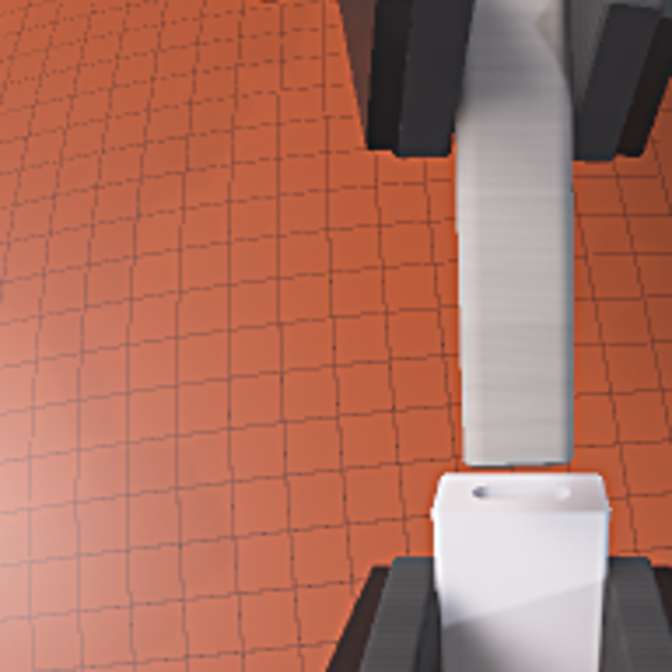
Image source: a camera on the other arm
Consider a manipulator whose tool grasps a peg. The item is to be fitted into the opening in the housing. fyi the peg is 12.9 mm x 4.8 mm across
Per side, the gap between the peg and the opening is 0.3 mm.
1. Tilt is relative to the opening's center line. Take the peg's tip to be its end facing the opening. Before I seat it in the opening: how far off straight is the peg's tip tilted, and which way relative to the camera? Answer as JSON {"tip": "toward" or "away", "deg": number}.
{"tip": "toward", "deg": 4.2}
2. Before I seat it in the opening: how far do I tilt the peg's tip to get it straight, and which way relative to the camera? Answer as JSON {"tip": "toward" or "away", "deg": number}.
{"tip": "away", "deg": 4.2}
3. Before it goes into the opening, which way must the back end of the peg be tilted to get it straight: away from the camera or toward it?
The back end must be tilted 4.2° toward the camera.
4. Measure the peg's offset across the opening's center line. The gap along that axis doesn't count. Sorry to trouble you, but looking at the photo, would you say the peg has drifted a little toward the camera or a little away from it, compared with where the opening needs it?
toward
